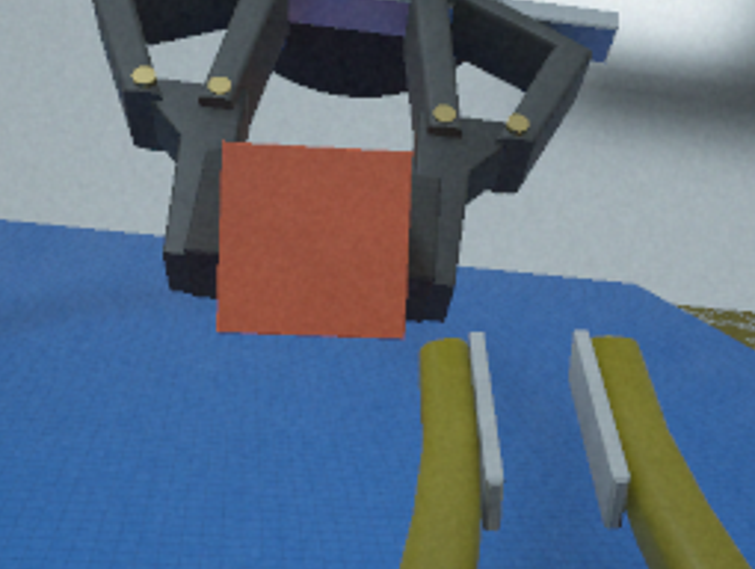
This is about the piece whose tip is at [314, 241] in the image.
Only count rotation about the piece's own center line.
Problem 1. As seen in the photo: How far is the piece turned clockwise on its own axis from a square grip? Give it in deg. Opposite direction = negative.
-4.3
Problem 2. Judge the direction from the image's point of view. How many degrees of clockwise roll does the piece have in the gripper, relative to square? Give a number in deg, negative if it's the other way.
-4.3
